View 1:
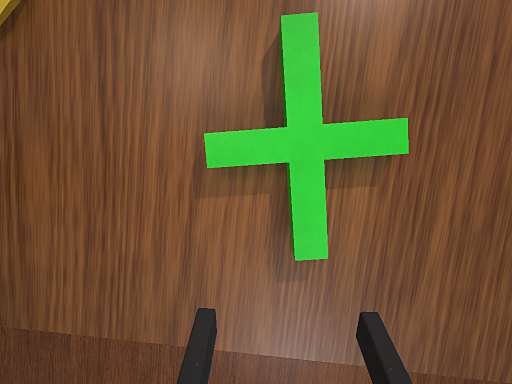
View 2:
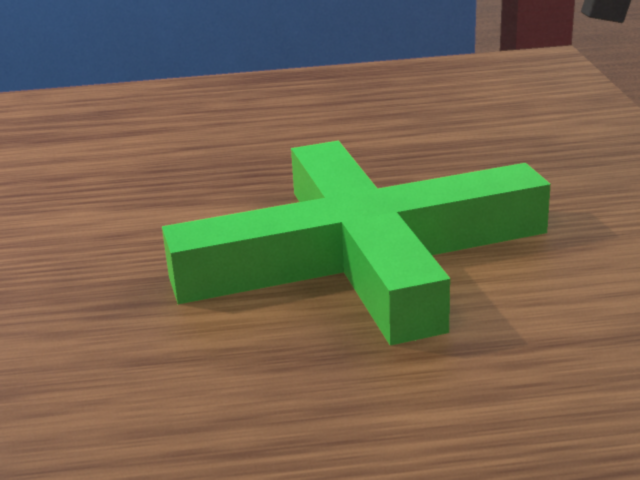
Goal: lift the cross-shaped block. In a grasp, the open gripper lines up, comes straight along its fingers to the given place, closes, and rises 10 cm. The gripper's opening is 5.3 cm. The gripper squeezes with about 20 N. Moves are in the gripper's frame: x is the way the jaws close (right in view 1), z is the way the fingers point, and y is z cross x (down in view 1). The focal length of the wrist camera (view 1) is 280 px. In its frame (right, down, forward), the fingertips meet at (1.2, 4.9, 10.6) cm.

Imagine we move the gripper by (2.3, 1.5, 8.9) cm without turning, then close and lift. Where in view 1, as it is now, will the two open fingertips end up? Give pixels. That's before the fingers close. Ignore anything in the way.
(270, 233) and (347, 235)

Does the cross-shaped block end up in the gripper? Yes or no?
Yes

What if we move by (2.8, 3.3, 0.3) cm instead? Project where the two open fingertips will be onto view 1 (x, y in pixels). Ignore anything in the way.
(286, 374) and (410, 378)

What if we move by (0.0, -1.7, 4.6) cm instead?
(228, 222) and (333, 224)
